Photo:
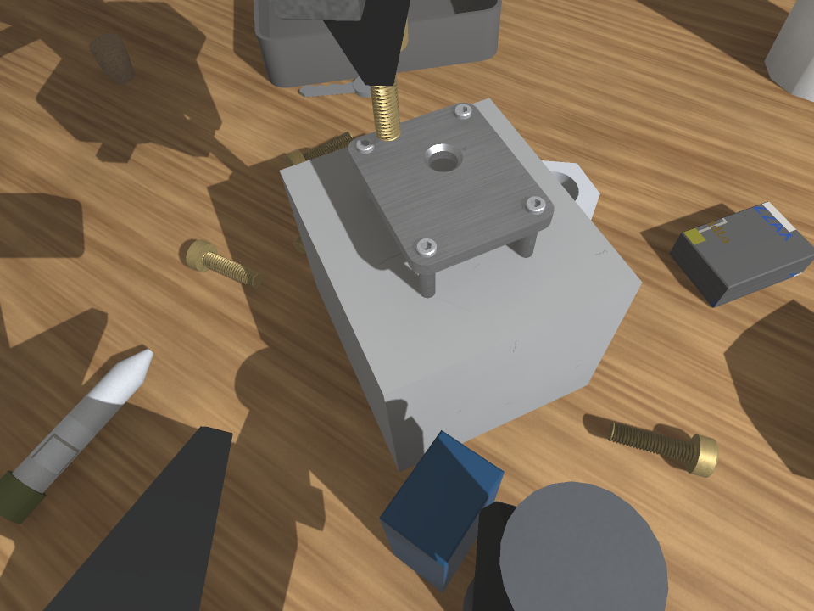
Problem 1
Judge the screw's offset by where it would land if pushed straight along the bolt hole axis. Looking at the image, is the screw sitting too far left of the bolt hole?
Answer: Yes

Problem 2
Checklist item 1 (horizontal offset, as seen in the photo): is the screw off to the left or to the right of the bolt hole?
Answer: Left

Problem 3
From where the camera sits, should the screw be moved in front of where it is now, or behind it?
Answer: in front
